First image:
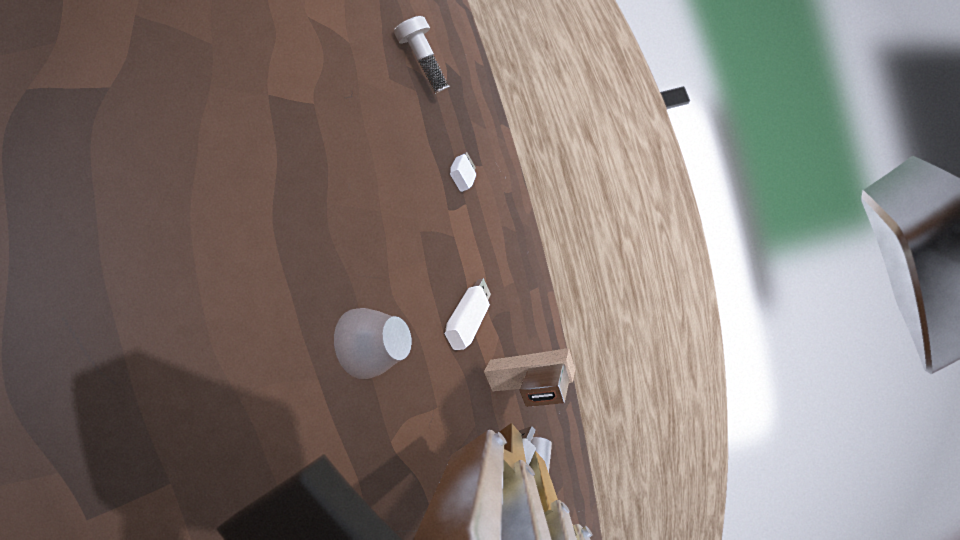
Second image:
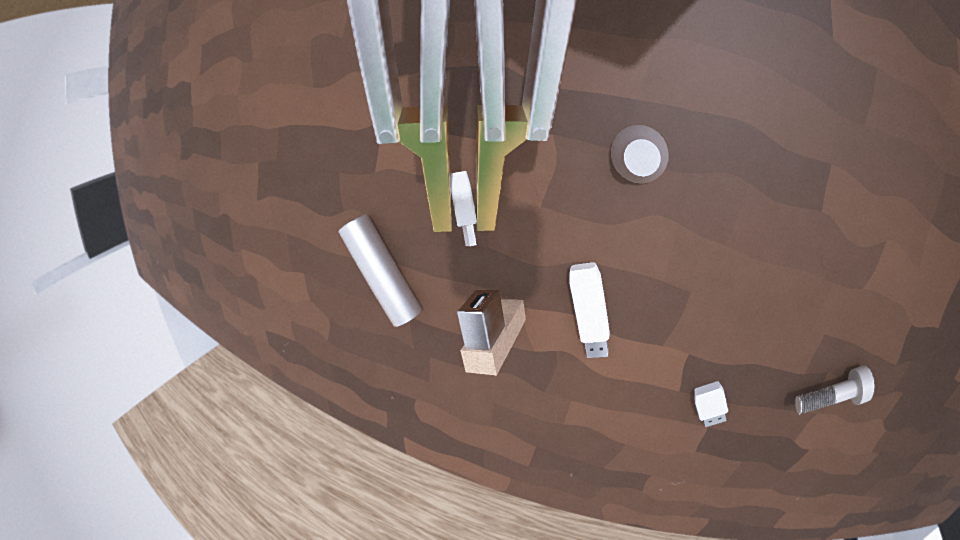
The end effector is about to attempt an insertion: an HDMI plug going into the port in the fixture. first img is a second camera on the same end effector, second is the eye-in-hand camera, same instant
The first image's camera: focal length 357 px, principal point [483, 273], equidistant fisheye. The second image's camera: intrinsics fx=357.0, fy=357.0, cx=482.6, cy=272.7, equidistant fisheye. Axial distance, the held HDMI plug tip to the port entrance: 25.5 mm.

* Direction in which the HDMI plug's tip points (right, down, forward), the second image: [0.17, 0.96, 0.23]
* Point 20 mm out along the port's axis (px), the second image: [470, 258]
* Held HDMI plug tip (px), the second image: [471, 243]
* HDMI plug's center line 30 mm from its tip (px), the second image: [459, 174]
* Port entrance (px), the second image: [478, 300]
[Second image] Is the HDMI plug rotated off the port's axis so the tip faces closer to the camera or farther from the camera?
Closer
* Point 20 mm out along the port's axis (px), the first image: [533, 423]
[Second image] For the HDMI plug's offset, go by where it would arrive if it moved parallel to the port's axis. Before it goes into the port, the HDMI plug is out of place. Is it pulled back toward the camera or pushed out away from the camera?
Pushed out
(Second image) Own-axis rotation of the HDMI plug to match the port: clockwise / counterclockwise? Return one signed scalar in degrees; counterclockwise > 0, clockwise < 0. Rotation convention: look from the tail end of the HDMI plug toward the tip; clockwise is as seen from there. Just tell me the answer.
-24.1
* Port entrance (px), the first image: [541, 396]
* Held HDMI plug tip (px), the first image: [524, 432]
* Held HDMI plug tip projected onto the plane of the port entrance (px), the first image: [535, 397]
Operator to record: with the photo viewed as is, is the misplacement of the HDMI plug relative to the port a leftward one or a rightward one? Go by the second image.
Rightward
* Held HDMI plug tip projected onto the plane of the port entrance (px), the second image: [481, 296]
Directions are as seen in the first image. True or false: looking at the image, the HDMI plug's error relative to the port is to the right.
False
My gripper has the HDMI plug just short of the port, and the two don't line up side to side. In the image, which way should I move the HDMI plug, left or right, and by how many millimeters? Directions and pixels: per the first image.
Right, 2.9 mm
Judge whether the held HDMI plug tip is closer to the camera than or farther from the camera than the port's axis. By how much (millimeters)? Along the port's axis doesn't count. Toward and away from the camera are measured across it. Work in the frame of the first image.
Farther, 1.7 mm
